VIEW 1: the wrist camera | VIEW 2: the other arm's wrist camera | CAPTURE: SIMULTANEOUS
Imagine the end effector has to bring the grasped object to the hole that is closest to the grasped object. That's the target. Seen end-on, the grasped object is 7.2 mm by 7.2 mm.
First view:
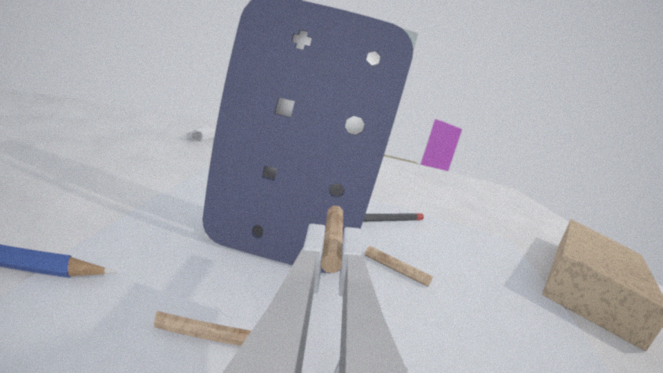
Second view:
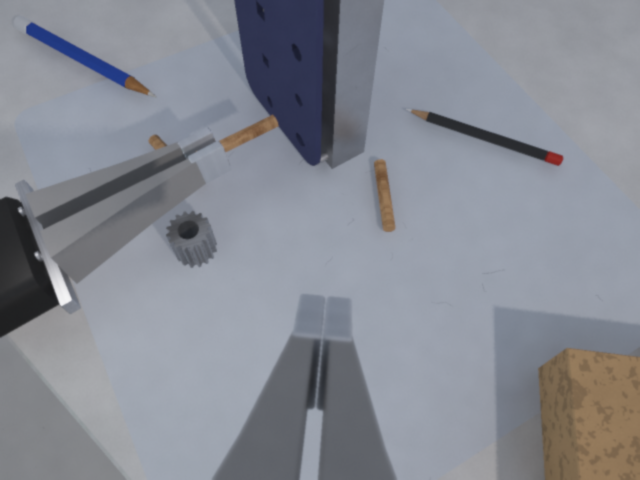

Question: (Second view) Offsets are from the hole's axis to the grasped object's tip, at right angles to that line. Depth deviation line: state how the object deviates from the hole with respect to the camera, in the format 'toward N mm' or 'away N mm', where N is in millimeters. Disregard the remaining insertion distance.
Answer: away 4 mm
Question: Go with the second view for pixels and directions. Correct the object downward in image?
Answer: No
